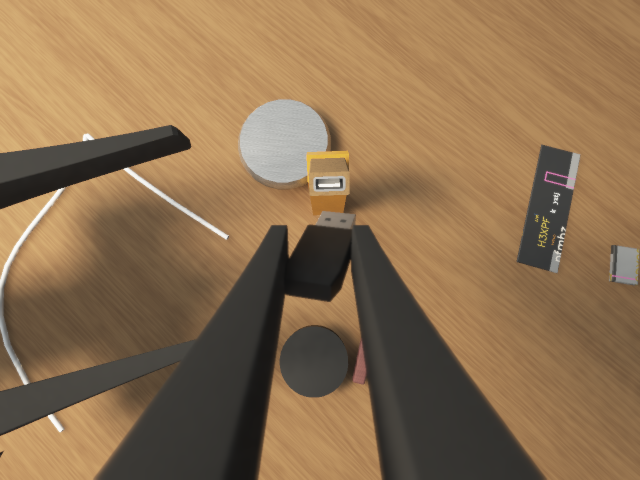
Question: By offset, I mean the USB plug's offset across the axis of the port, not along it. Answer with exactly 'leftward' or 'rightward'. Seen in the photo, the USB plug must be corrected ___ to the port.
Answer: leftward
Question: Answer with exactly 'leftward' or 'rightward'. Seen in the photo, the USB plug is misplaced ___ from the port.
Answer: rightward
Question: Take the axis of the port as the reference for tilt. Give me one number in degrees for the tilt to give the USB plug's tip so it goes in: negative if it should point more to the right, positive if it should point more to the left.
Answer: +15.4°
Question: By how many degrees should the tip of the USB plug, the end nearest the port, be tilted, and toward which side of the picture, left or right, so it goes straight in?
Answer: 15.4° to the left
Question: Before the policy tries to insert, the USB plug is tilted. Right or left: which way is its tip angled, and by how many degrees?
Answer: Right, 15.4 degrees
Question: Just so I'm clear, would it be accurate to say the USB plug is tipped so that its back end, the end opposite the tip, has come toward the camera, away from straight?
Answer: No
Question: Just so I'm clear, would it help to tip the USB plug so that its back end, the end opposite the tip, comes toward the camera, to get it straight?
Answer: Yes
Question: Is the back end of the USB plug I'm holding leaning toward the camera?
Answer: No.
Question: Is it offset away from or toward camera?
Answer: Away
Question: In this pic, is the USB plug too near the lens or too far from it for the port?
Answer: Too far
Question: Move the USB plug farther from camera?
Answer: No
